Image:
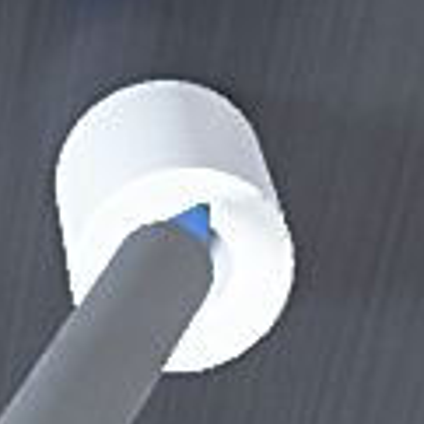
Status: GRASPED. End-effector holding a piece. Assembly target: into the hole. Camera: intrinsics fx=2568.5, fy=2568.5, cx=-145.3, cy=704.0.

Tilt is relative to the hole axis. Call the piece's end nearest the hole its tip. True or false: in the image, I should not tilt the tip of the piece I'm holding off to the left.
False
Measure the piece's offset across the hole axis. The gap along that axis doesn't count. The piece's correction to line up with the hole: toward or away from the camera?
Away
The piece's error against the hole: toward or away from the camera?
Toward
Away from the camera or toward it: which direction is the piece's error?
Toward the camera.
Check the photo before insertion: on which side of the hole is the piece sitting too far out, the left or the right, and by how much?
The right, 4 mm
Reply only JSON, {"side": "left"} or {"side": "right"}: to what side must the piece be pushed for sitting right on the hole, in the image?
{"side": "left"}
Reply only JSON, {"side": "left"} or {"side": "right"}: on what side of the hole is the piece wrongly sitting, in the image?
{"side": "right"}
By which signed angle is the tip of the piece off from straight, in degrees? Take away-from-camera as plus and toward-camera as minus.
+7°
